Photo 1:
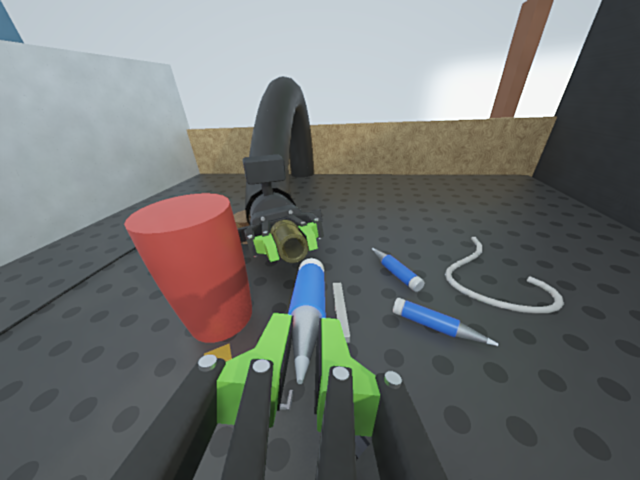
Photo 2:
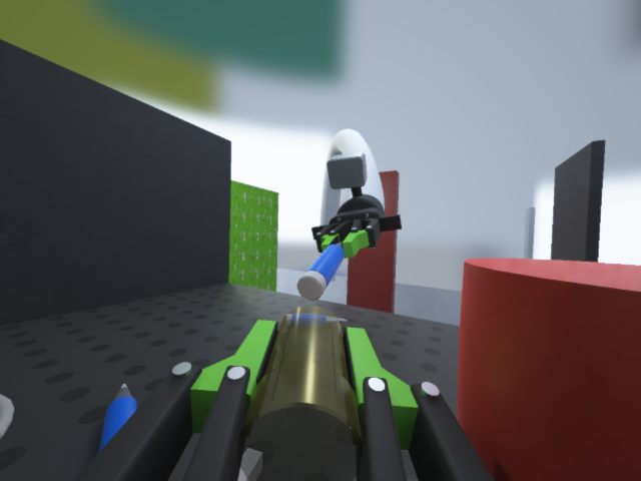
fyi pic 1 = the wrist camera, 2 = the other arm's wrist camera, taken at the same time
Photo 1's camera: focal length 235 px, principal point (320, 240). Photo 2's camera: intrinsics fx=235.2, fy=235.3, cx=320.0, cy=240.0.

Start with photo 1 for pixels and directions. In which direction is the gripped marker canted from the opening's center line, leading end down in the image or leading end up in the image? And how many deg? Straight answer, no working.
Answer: down, 4°
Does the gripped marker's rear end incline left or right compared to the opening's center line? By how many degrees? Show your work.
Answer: Leading end at (311, 269)
50 mm back along its center line: (307, 306)
If it were straight, that would be at (337, 309)
The difference has a component of 29.1 px left
At about 1.88 px/mm, that's 29.1 / 1.88 = 15.5 mm
Its rear end leans asin(15.5 / 50) = 18° that way, so its leading end points right
Answer: left, 18°
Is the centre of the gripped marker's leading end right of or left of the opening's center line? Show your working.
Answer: Leading end at (311, 269), opening at (293, 248)
Gap along the axis ≈ 46.0 mm
Pushed straight in, it lands at (297, 248)
Its miss has a component of 3.6 px right
Scale that way ≈ 1.11 px/mm
Offset = 3.6 / 1.11 = 3.2 mm
Answer: right
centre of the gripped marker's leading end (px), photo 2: (309, 289)
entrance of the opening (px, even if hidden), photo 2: (310, 333)
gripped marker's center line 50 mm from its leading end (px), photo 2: (330, 259)
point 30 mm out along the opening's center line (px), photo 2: (313, 300)
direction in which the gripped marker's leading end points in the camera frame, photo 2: [-0.31, 0.30, -0.90]
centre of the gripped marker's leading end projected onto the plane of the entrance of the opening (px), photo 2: (303, 333)
